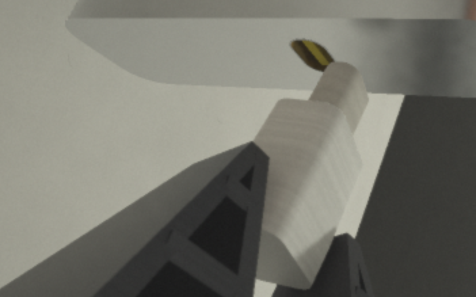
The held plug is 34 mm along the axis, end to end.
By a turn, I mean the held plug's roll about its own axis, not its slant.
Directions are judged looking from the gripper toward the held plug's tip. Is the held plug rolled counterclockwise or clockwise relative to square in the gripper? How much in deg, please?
Clockwise, 21°
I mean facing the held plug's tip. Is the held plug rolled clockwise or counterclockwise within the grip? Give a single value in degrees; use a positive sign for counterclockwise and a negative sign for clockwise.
21
